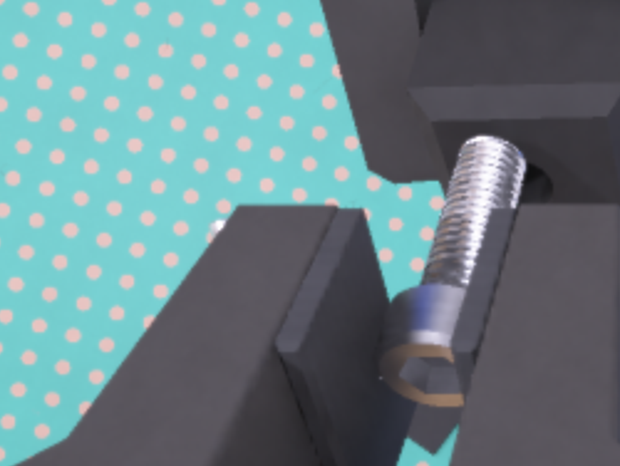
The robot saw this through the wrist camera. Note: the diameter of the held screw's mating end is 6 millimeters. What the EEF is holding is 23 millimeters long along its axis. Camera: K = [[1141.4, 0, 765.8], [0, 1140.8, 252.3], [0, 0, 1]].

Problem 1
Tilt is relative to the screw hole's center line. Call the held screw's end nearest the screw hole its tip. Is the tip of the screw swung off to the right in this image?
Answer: Yes.
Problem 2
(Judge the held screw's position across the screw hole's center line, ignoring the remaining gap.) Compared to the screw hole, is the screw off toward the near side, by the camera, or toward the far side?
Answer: Toward the near side, 5.0 mm.
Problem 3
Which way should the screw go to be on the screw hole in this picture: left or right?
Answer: right
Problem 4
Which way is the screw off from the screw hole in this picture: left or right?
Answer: left
